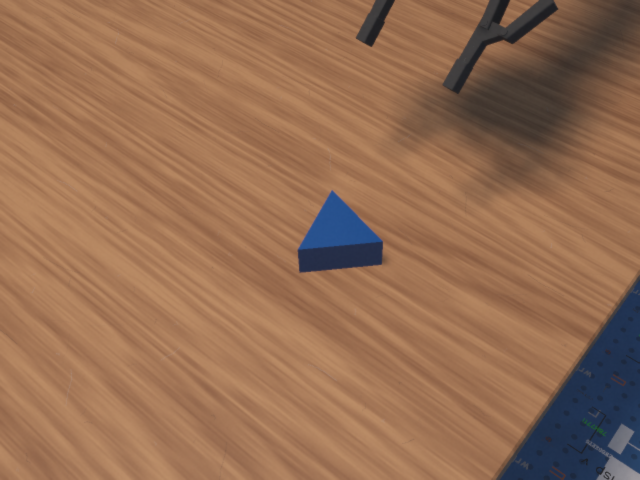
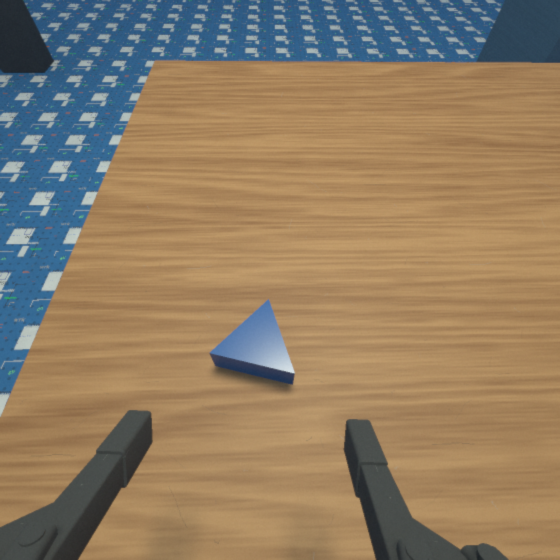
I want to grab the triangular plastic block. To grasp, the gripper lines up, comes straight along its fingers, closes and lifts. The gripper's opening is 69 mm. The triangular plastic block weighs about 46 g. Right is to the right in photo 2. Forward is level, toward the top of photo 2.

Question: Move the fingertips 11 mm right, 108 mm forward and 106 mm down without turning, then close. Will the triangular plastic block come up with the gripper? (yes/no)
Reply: no
